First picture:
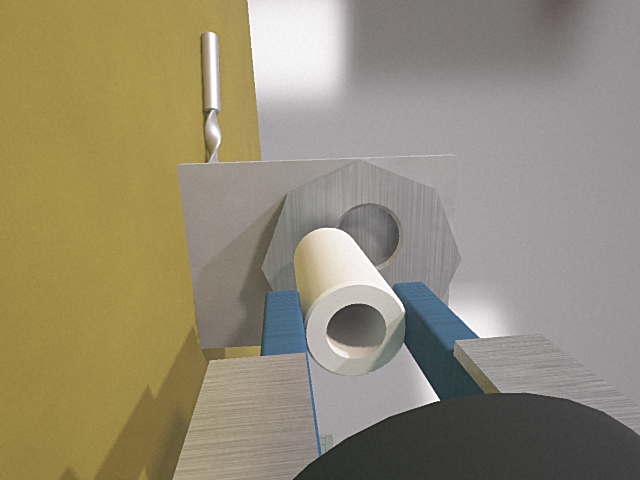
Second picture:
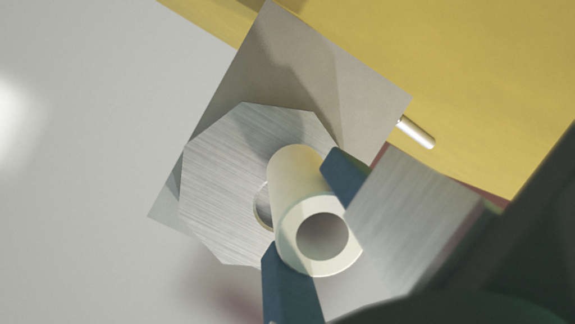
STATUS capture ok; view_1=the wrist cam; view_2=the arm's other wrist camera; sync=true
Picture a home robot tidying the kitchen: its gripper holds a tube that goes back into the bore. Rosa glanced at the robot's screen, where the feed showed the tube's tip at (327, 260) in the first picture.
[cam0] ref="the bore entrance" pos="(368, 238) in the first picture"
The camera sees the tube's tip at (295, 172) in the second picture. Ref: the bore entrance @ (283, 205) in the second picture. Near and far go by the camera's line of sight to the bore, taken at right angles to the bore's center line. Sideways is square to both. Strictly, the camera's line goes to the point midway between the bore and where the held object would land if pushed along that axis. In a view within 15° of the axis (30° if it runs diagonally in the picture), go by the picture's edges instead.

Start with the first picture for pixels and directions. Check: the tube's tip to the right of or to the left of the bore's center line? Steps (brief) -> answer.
Tip at (327, 260), bore at (368, 238)
Gap along the axis ≈ 12.9 mm
Pushed straight in, it lands at (325, 253)
Its miss has a component of 45.2 px to the left
Scale that way ≈ 1.76 px/mm
Offset = 45.2 / 1.76 = 25.7 mm
Answer: Left
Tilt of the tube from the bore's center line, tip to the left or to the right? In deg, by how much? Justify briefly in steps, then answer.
Tip at (327, 260)
50 mm back along its center line: (341, 296)
If it were straight, that would be at (335, 296)
The difference has a component of 6.3 px to the right
At about 2.42 px/mm, that's 6.3 / 2.42 = 2.6 mm
Its rear end leans asin(2.6 / 50) = 3° that way, so its tip points to the left
Answer: Left, 3 deg
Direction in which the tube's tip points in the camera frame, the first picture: [-0.10, -0.27, 0.96]
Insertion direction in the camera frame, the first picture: [-0.05, -0.27, 0.96]
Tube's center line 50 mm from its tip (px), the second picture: (309, 205)
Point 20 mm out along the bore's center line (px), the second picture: (287, 216)
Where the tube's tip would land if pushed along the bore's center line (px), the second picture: (292, 167)
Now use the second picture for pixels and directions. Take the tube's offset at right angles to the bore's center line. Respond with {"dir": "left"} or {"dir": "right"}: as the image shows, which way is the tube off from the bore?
{"dir": "right"}
